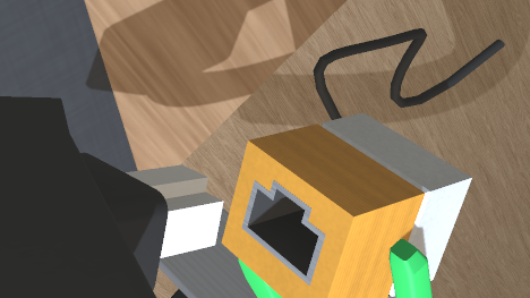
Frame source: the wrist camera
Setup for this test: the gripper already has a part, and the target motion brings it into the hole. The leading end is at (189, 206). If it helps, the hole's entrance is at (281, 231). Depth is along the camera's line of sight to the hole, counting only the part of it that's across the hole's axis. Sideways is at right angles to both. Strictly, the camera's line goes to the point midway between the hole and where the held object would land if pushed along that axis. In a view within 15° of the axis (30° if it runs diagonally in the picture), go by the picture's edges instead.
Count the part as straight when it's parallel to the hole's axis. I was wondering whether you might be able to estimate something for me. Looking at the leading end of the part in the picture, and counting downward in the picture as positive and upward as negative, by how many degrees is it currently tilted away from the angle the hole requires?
+3°
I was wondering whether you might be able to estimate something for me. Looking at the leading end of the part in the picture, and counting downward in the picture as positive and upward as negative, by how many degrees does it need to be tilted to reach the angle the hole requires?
-3°
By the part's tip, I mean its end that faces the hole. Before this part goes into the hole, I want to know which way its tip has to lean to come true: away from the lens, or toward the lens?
Toward the lens
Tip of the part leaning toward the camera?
No
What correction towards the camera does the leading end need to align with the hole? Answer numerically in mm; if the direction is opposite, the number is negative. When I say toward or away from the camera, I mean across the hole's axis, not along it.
+1
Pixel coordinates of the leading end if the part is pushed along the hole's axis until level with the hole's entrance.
(261, 186)
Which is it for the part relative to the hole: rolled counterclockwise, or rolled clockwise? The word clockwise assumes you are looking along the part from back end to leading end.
Counterclockwise
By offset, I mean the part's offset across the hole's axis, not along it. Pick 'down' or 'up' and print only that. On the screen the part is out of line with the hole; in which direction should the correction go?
down
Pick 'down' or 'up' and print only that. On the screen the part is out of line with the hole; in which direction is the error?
up
